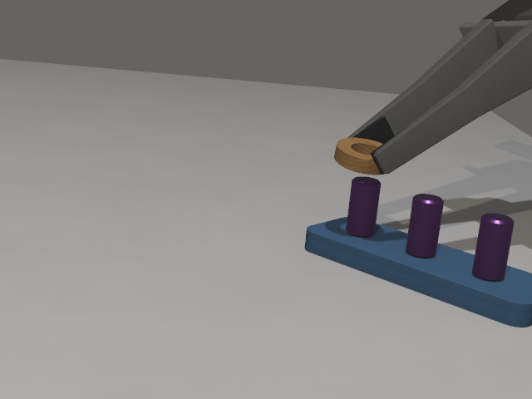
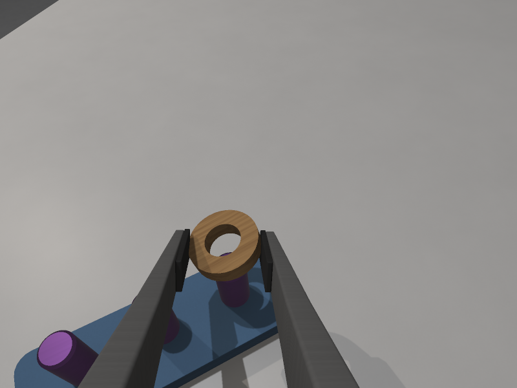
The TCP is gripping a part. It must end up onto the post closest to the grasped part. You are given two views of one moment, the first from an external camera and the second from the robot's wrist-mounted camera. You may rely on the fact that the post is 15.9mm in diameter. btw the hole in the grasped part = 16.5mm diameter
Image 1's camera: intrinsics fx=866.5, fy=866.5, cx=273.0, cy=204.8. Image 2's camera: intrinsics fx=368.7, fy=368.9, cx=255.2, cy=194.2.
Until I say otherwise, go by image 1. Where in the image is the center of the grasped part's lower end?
(363, 162)
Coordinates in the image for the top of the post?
(366, 179)
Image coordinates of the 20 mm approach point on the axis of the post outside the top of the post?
(371, 143)
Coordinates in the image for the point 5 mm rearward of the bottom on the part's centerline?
(365, 154)
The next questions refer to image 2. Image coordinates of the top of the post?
(229, 265)
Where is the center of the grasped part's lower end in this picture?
(227, 248)
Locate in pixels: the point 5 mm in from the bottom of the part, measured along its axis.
(224, 243)
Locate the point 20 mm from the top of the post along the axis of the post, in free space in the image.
(224, 242)
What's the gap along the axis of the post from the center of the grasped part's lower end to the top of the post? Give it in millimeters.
9.5 mm
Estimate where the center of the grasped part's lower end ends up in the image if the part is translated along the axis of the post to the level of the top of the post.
(229, 259)
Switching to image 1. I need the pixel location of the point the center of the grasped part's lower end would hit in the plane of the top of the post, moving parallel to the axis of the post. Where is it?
(361, 179)
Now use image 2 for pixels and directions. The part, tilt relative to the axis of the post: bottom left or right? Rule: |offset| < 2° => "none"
Right
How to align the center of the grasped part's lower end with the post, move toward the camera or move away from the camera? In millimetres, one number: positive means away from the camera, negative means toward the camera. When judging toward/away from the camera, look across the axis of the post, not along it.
-3.3
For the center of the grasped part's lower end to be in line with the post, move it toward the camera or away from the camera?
Toward
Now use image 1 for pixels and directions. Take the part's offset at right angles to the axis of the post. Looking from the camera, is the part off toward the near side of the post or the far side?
Near side
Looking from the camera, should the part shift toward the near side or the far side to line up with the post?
Far side
